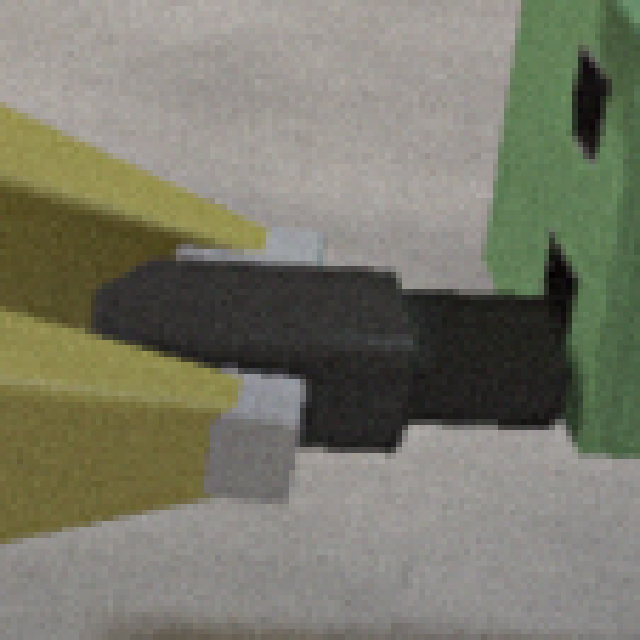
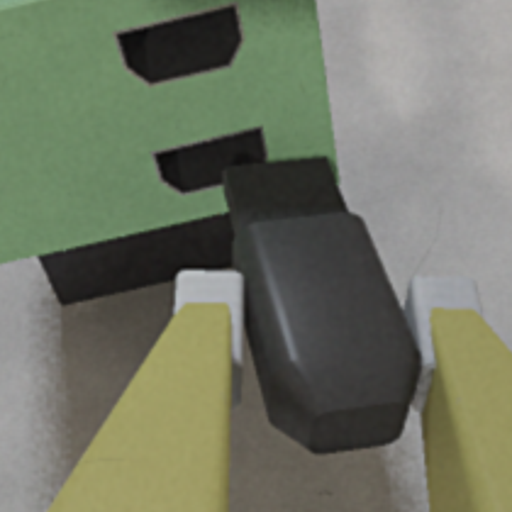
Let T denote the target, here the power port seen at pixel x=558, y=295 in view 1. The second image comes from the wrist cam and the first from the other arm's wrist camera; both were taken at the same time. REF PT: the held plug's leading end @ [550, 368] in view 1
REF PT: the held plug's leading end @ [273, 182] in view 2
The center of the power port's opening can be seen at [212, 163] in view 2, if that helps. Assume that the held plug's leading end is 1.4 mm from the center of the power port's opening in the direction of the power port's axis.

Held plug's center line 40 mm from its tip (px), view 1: [156, 349]
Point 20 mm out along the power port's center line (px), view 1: [363, 282]
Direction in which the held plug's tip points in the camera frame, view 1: [1.00, 0.05, 0.02]
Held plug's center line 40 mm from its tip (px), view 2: [343, 387]
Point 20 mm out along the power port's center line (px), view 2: [230, 255]
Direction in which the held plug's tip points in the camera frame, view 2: [-0.17, -0.70, 0.69]
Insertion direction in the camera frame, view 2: [-0.12, -0.71, 0.69]
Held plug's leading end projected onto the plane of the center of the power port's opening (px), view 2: [272, 176]
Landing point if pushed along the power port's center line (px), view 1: [565, 369]
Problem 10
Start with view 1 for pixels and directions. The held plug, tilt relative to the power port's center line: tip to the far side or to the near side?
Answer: Far side
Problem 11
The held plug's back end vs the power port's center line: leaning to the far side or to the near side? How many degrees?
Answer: Near side, 2.7°
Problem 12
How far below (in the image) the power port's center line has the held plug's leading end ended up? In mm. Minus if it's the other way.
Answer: 7
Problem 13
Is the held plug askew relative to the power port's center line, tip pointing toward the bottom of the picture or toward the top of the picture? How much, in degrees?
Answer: Up, 1.1°
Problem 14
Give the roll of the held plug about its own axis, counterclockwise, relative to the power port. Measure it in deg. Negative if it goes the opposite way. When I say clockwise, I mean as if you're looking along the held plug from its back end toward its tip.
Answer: -11.5
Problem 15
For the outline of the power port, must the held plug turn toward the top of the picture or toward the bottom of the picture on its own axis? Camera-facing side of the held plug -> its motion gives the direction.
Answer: Up
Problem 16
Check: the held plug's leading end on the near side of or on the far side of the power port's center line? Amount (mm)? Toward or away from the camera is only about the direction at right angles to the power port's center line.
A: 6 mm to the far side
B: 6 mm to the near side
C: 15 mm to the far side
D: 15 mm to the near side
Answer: B
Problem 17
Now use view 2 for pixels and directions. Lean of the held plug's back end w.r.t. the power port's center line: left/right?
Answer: Right
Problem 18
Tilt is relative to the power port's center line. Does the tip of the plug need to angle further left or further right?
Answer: Further right
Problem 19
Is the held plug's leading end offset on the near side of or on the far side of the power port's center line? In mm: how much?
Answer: Far side, 5 mm
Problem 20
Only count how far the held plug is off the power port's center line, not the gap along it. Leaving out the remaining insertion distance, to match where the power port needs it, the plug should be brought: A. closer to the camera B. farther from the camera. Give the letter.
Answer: A
